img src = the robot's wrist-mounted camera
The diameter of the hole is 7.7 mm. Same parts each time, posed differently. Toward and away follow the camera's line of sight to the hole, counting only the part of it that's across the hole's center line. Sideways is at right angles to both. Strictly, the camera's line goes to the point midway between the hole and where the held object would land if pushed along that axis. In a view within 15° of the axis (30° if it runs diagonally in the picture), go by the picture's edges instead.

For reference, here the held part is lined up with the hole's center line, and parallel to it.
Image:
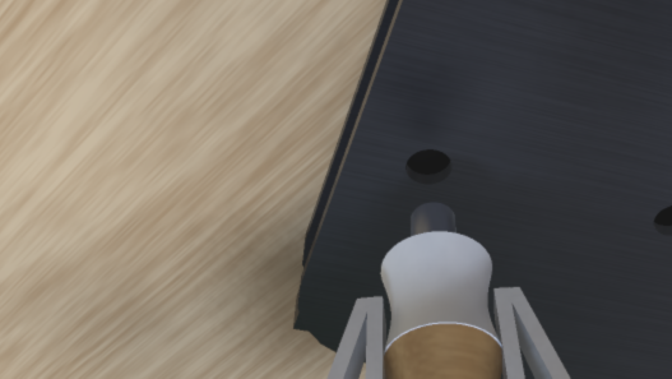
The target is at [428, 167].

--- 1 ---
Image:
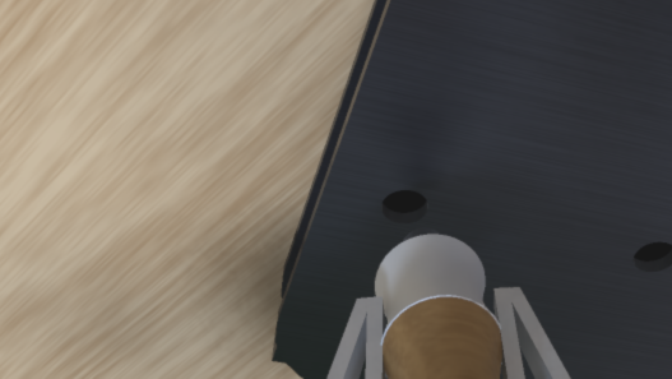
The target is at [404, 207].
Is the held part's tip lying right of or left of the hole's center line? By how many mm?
right, 3 mm
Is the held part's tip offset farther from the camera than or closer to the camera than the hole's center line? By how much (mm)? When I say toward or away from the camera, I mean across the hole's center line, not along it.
farther, 1 mm
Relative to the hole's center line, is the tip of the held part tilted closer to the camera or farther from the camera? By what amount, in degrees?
farther, 18.2 degrees
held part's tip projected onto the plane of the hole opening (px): [421, 209]

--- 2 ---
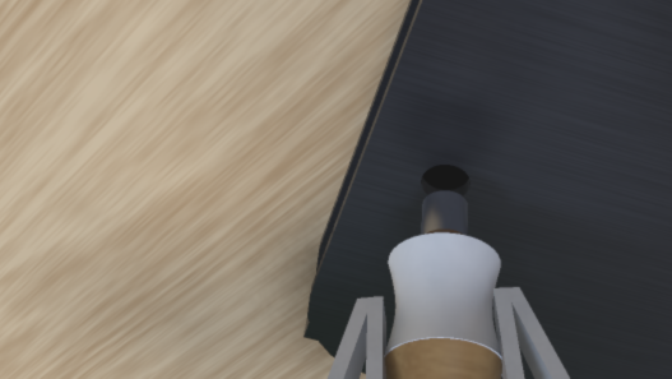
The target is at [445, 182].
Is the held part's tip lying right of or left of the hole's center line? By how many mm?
0 mm
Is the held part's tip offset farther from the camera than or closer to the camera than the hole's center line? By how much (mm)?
0 mm
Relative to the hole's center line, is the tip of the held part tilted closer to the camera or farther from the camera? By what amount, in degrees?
closer, 9.7 degrees
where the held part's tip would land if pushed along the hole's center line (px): [445, 182]

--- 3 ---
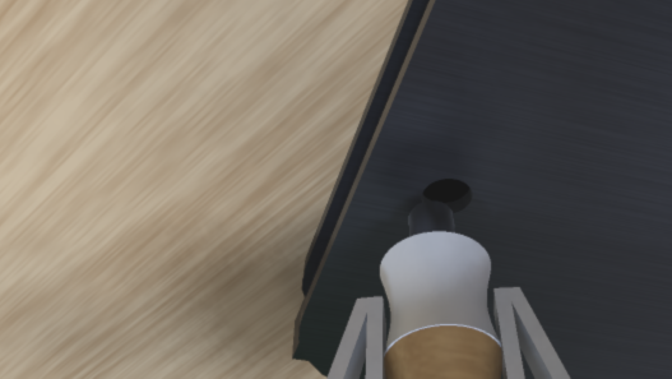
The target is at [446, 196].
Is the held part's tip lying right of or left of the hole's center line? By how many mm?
left, 3 mm
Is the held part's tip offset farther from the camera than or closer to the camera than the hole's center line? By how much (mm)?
farther, 3 mm
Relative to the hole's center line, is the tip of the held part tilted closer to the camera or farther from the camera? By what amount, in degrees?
farther, 1.2 degrees
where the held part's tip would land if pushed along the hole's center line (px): [430, 214]

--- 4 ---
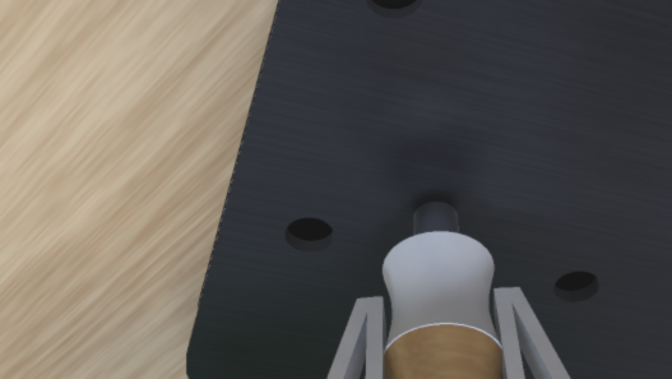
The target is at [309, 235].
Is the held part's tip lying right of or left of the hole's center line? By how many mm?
right, 19 mm
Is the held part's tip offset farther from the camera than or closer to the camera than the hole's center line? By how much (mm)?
closer, 5 mm
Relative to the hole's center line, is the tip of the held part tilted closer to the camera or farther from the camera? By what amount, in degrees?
closer, 0.7 degrees
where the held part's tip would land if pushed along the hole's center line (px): [435, 212]

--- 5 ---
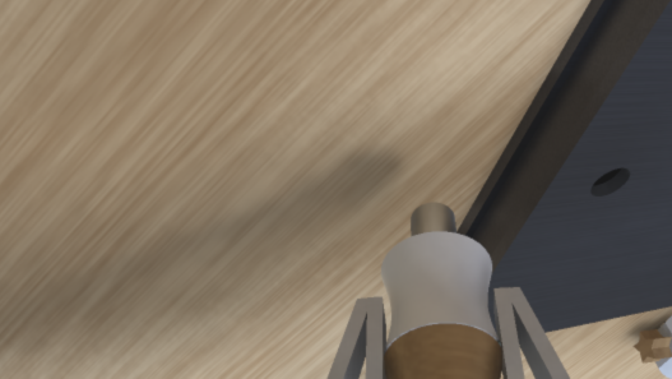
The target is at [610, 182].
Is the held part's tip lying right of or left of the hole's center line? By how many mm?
left, 28 mm
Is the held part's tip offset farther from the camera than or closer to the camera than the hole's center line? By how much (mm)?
closer, 21 mm
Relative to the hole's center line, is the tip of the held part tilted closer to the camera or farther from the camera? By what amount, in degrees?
farther, 18.2 degrees
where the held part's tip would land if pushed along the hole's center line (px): [429, 210]

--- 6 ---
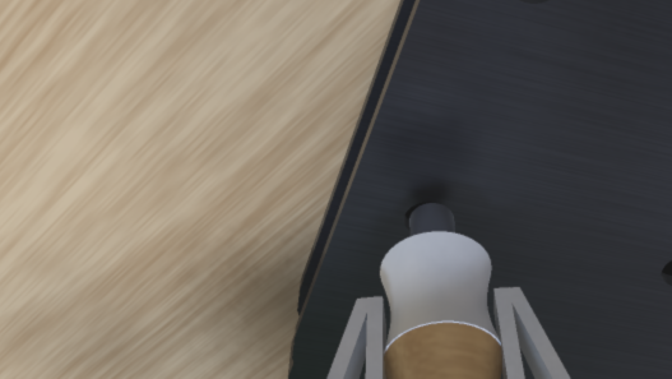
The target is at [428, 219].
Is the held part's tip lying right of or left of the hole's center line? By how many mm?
right, 1 mm
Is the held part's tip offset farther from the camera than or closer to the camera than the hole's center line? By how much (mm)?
closer, 3 mm
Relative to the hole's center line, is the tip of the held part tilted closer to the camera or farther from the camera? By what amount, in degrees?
farther, 0.5 degrees
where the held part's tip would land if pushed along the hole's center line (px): [430, 204]

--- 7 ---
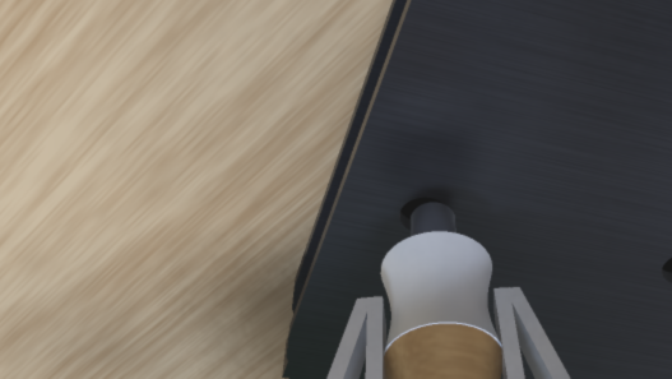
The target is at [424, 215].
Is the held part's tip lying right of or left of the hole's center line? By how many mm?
right, 1 mm
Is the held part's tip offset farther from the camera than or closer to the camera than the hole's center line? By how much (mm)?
closer, 1 mm
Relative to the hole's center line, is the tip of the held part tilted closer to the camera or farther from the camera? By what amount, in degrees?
0.0 degrees
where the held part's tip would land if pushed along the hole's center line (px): [432, 209]
